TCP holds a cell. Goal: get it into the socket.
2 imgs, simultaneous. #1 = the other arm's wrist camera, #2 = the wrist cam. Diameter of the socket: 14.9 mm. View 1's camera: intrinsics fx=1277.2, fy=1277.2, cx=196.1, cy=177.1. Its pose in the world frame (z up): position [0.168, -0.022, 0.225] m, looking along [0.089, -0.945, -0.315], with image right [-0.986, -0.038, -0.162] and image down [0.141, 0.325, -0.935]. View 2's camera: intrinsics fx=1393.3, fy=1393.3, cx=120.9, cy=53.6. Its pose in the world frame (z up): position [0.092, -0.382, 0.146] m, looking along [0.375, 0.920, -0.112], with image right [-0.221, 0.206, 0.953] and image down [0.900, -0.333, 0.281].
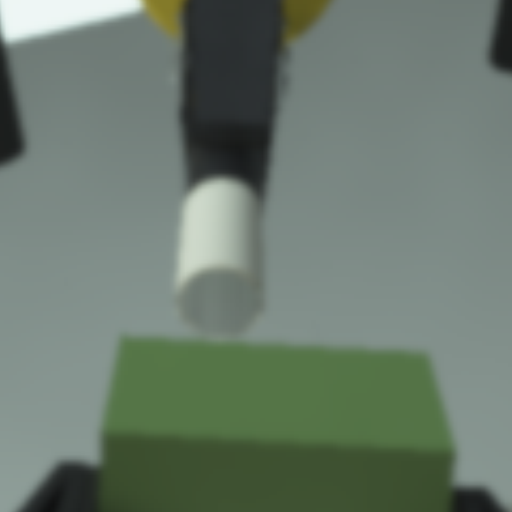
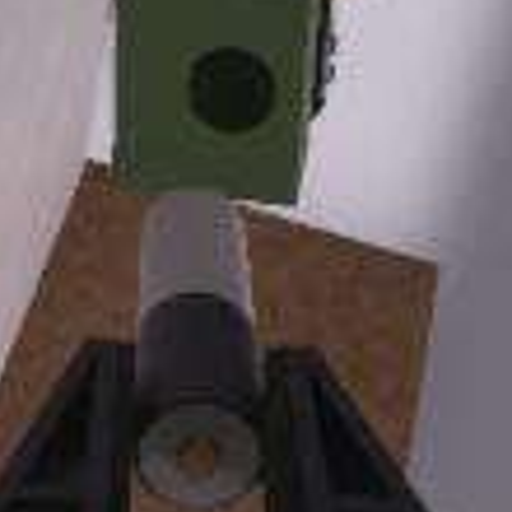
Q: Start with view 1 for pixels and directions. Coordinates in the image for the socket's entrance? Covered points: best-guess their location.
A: (266, 422)
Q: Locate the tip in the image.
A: (220, 303)
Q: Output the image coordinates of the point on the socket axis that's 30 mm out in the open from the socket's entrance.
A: (263, 323)
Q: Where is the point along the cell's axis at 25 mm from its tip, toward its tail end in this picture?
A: (222, 223)
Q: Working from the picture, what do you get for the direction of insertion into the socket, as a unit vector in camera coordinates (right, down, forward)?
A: [-0.04, 0.33, -0.94]
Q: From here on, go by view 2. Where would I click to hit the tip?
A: (193, 232)
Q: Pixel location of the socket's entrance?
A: (230, 90)
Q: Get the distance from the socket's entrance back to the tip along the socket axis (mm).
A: 37.0
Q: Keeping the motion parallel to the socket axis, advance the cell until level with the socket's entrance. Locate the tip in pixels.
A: (227, 130)
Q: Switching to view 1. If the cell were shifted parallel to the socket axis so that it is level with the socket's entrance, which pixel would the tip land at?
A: (214, 420)
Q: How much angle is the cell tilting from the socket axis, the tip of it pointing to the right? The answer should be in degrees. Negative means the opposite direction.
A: 0
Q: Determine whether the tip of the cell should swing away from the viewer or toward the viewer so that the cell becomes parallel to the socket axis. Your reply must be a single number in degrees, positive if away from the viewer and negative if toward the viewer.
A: -10
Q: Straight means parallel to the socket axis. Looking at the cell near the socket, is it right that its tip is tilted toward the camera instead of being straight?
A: No
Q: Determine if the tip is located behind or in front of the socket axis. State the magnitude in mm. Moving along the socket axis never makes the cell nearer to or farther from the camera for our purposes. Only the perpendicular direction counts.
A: 0.1 mm in front
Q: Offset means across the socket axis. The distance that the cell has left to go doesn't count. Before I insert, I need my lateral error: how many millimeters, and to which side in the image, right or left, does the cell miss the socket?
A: 6.9 mm, left
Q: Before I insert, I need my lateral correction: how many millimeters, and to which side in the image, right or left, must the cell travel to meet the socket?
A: 6.9 mm, right
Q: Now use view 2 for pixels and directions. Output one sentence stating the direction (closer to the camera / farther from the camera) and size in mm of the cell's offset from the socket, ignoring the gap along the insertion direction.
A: The cell is 6.7 mm farther from the camera.
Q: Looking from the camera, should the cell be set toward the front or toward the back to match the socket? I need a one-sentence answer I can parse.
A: It should be set toward the front.
